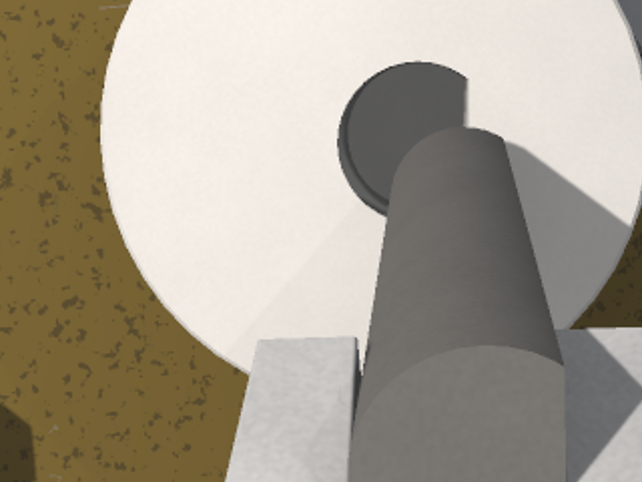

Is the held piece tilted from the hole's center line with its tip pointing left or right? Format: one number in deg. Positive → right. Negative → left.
0

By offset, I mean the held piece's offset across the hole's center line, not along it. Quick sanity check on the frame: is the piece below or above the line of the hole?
Below

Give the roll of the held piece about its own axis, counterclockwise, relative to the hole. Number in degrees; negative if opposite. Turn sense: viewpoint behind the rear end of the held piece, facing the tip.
1

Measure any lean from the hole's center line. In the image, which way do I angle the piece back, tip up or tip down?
Tip down

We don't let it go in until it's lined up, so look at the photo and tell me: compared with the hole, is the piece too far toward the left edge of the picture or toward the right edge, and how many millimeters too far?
Toward the right edge, 7.5 mm

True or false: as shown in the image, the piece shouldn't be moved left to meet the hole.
False

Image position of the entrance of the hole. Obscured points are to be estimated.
(418, 143)

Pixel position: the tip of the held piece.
(463, 198)

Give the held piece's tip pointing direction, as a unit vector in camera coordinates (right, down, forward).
[-0.01, -0.25, 0.97]

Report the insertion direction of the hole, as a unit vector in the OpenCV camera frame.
[-0.02, -0.12, 0.99]

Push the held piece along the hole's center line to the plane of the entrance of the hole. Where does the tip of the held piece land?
(462, 195)
